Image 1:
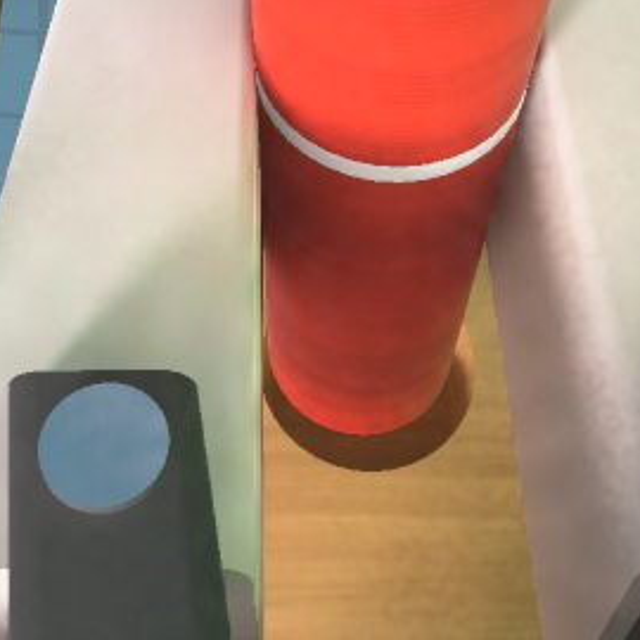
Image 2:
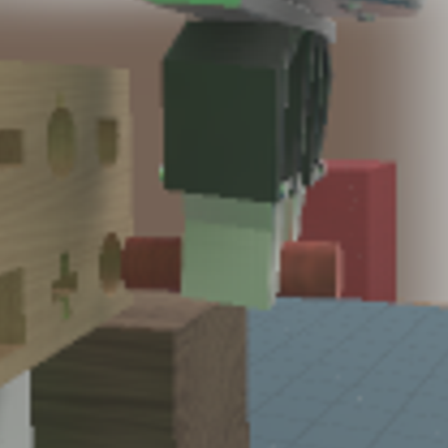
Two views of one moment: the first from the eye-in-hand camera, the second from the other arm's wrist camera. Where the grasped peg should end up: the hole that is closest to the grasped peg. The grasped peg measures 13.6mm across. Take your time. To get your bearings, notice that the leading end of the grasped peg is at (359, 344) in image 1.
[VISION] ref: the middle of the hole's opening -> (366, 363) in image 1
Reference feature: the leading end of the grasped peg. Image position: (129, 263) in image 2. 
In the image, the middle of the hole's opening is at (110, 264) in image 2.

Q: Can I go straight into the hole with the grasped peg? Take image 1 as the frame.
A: Yes. It's lined up and straight, so push it straight in.
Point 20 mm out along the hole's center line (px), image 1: (381, 247)
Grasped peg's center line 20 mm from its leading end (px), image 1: (373, 218)
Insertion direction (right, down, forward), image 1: [0.02, 0.57, 0.82]
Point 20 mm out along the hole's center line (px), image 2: (185, 267)
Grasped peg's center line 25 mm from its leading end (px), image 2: (224, 266)
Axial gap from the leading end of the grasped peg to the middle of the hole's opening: 4.7 mm
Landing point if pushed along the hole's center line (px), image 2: (111, 262)
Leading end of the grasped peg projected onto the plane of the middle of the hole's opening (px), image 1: (357, 367)
